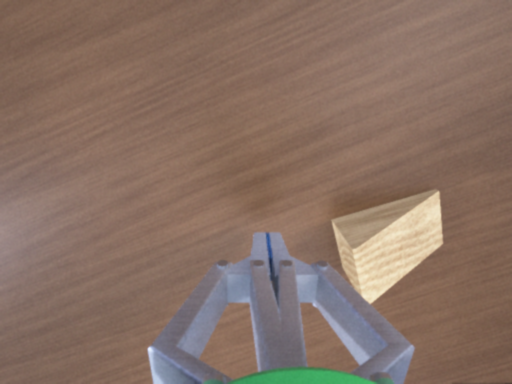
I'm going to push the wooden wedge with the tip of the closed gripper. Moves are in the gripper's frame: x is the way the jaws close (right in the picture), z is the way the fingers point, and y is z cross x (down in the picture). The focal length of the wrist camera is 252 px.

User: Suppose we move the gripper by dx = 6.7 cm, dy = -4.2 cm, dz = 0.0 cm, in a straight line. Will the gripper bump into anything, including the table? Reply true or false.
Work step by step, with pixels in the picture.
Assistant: Path of the gripper's tip: [266, 243] to [402, 173]
Height above the table: 2.4 cm to 2.4 cm
Nothing is in the way.
Answer: false

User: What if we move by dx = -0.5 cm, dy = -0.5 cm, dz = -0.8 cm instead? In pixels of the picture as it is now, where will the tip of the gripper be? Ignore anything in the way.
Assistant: [258, 242]
